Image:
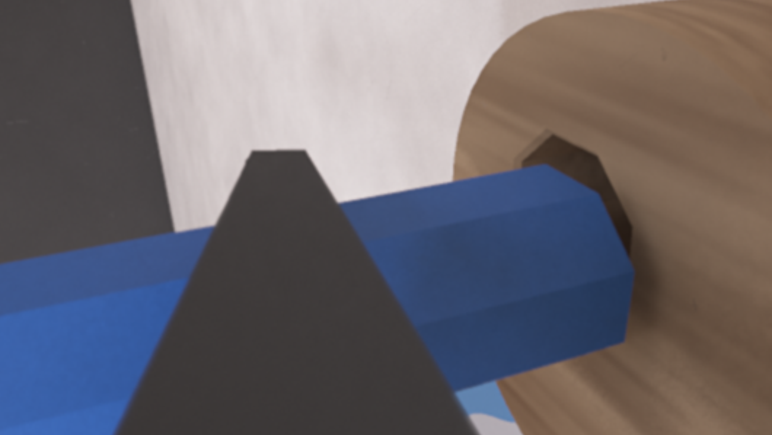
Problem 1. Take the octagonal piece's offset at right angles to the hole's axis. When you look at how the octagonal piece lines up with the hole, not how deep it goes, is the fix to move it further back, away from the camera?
Yes
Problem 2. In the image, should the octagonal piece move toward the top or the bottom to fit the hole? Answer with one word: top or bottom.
top
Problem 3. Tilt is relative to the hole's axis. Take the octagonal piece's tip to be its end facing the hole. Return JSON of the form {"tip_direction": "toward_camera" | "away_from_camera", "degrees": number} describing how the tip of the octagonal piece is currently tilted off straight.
{"tip_direction": "away_from_camera", "degrees": 2}
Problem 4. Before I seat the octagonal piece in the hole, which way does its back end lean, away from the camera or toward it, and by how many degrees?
Toward the camera, by 2 degrees.
